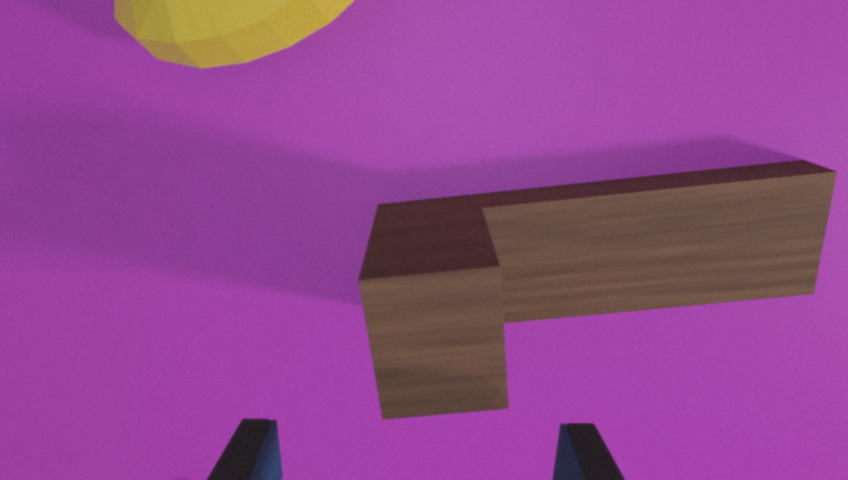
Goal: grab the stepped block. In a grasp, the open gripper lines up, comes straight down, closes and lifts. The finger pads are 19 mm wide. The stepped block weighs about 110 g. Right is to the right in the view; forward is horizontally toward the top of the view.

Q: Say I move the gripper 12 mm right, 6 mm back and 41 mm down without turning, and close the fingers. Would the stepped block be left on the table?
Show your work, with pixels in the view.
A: Open fingertips: (347, 372) and (561, 375)
Their height above the table: 30 mm
Way in: clear.
The fingers overlap it by 30 mm from their tips.
They meet a corner or a slope.
That's too steep for friction to hold.
Answer: Yes.

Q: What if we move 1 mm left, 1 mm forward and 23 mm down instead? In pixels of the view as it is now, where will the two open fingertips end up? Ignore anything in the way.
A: (294, 389) and (533, 393)

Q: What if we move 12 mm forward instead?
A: (275, 411) and (560, 415)

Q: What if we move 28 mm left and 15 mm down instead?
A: (197, 410) and (449, 414)

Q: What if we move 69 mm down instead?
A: (325, 315) and (514, 317)
